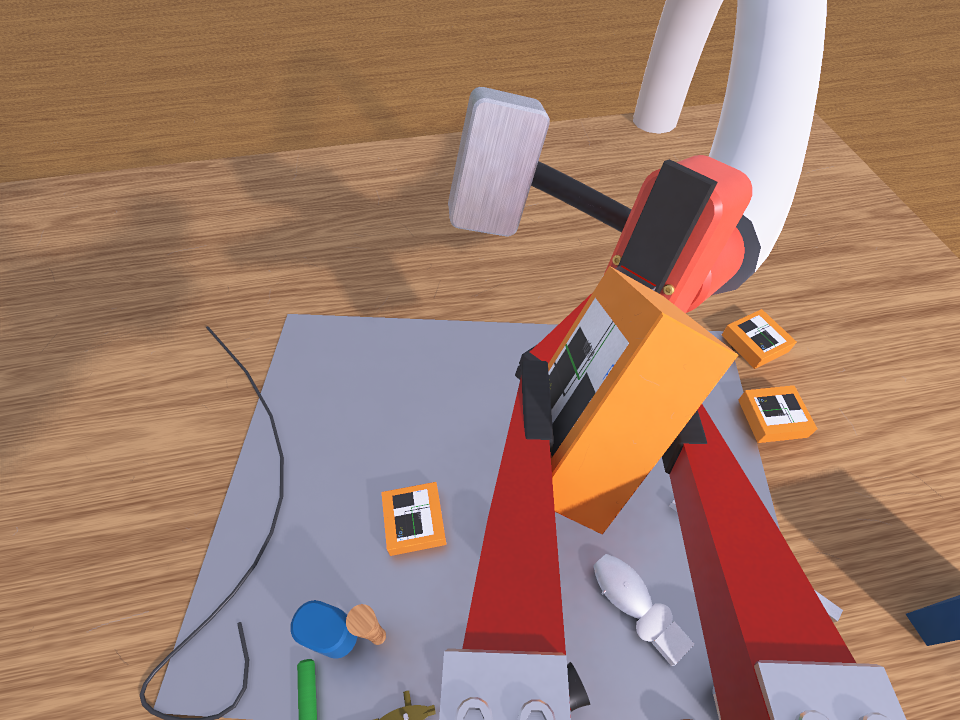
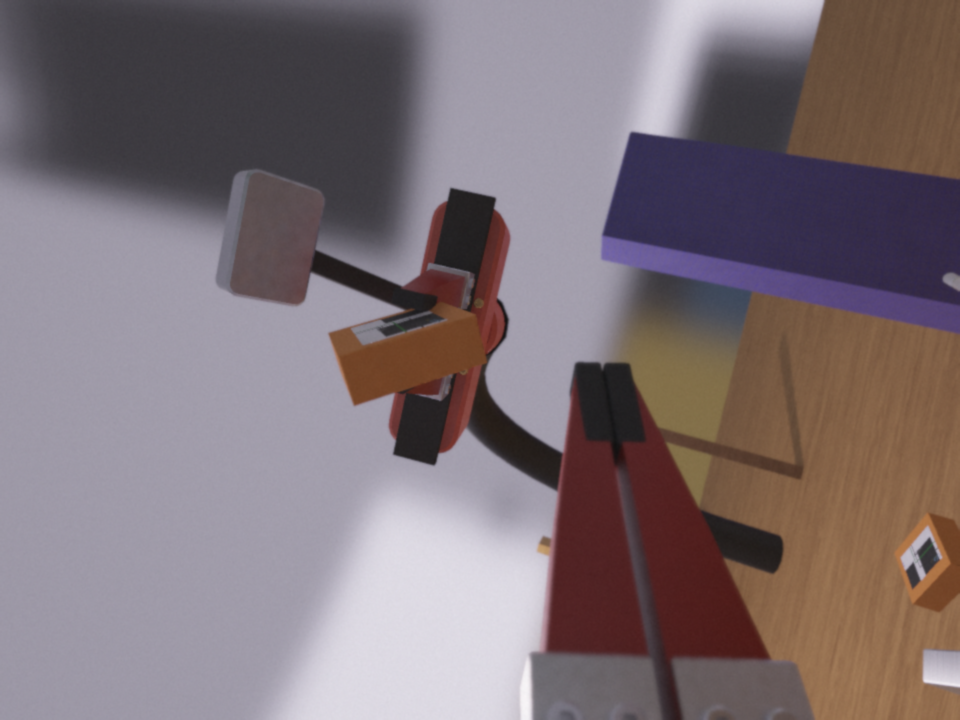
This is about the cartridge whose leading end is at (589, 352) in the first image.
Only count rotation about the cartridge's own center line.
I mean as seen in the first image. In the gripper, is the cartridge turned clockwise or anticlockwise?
clockwise
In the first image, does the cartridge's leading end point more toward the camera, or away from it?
away
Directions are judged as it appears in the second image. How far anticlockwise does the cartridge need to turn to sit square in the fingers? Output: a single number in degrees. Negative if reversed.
-27
